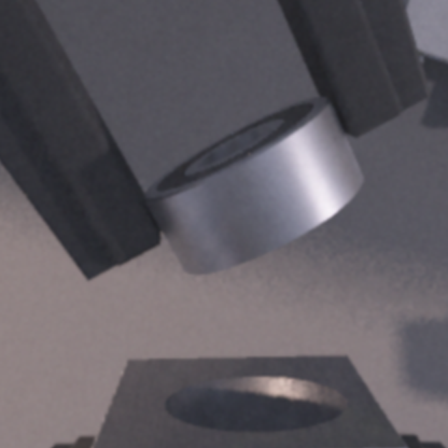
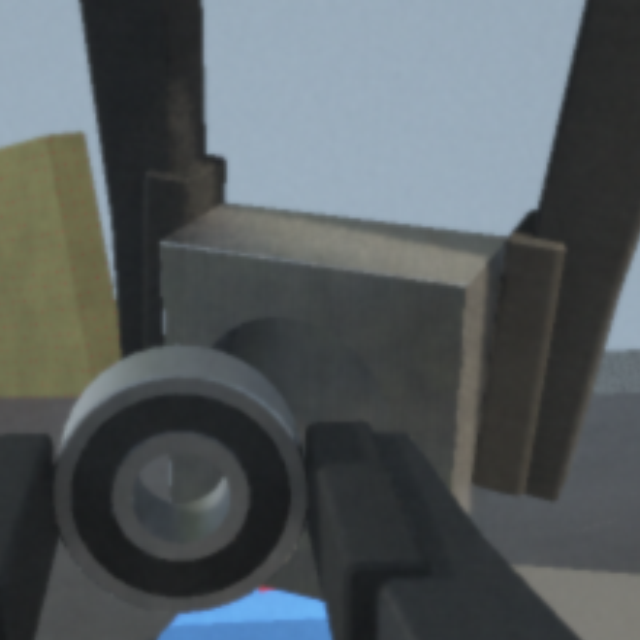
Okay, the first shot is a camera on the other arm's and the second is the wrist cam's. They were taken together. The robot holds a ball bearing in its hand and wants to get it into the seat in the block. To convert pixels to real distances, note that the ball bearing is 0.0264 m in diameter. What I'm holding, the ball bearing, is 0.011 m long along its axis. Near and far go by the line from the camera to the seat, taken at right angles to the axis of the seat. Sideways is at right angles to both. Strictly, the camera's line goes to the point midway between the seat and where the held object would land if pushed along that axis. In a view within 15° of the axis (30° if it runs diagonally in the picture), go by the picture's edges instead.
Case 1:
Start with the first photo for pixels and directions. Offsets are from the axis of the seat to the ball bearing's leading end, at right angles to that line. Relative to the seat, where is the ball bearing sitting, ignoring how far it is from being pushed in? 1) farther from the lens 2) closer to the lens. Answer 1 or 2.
2
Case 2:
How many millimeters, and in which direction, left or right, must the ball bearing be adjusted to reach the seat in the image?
2.2 mm, left
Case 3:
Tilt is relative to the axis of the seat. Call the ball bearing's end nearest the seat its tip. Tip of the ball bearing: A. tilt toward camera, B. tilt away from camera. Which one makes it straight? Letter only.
A
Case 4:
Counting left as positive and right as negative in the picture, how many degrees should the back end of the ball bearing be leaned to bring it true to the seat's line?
-26°
